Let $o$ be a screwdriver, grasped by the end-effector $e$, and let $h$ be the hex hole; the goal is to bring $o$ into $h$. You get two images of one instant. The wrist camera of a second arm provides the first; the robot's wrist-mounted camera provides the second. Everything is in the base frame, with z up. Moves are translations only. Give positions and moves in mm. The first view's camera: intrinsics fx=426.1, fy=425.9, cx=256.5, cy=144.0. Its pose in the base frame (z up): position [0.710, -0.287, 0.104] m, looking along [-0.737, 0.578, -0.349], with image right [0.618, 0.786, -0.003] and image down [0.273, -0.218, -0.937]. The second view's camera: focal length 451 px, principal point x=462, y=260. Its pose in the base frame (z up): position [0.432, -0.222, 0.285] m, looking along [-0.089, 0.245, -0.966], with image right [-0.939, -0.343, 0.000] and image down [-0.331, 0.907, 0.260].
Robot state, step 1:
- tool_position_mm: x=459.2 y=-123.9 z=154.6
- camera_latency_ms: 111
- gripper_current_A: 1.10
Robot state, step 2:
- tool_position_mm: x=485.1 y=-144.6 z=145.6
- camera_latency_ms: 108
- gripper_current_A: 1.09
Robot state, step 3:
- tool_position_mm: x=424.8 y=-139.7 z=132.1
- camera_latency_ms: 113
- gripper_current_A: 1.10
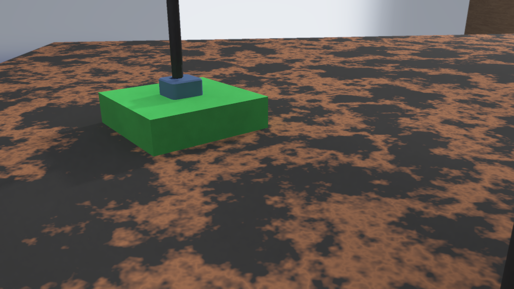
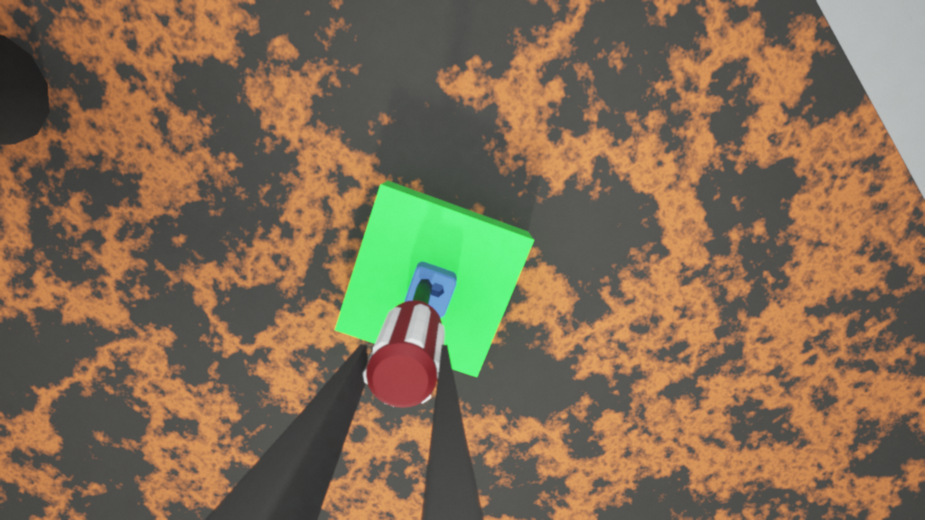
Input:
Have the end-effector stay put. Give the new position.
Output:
x=424.8 y=-139.7 z=132.1

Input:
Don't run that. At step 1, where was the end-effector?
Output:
x=459.2 y=-123.9 z=154.6

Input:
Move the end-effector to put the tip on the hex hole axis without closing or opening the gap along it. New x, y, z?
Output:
x=417.3 y=-138.5 z=132.1
